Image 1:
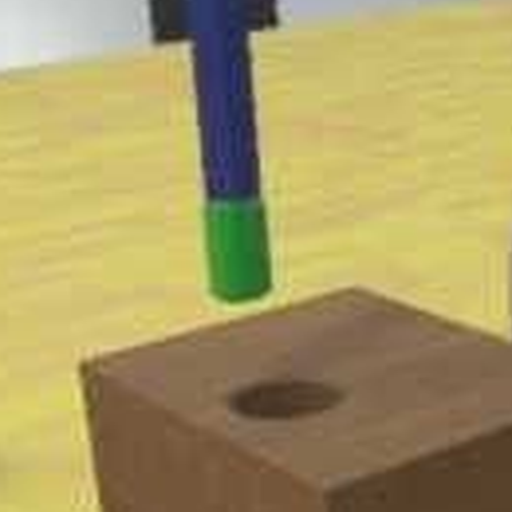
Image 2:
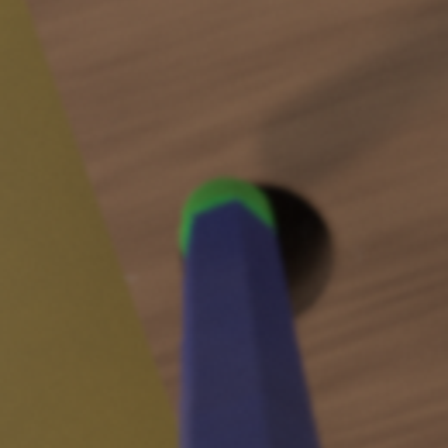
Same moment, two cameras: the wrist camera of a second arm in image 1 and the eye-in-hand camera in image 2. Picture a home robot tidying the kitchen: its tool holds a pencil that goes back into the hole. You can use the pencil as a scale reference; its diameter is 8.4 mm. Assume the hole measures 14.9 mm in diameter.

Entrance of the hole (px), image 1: [286, 395]
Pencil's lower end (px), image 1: [241, 296]
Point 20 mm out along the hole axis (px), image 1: [272, 248]
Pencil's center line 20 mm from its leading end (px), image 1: [228, 143]
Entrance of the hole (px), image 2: [260, 257]
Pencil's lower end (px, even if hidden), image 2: [226, 219]
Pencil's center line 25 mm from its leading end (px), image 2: [230, 268]
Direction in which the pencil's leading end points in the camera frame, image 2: [-0.04, -0.14, 0.99]
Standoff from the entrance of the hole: 0.0122 m
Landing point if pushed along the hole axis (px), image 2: [228, 192]
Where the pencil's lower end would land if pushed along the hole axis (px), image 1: [250, 383]

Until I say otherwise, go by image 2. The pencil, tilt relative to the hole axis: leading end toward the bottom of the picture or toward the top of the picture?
Down

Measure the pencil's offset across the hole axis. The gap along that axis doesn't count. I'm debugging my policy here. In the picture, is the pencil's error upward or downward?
Upward

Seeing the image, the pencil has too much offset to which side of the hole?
The left

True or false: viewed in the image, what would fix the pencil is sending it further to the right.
True

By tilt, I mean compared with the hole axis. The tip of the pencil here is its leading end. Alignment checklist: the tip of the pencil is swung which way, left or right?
left

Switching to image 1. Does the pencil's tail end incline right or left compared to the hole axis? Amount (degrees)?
0.9 deg right

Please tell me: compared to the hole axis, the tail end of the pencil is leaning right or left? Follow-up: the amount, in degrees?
0.9 deg right
